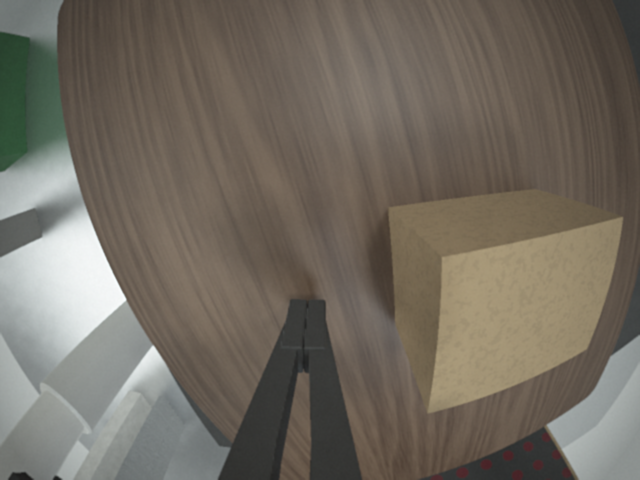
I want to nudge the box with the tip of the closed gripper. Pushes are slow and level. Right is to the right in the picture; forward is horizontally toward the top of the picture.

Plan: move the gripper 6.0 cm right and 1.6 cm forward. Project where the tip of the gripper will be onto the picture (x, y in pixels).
(436, 278)

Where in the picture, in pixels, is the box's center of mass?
(502, 283)

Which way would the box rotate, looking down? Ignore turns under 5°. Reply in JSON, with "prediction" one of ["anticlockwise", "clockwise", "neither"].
{"prediction": "neither"}
